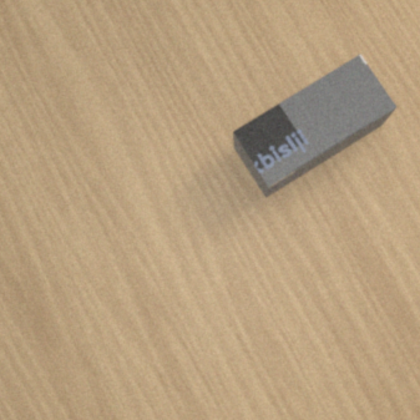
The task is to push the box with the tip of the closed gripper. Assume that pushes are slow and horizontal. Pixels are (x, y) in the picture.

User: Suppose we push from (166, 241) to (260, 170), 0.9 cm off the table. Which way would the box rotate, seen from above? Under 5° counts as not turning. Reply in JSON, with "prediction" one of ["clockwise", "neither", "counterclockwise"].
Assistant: {"prediction": "neither"}
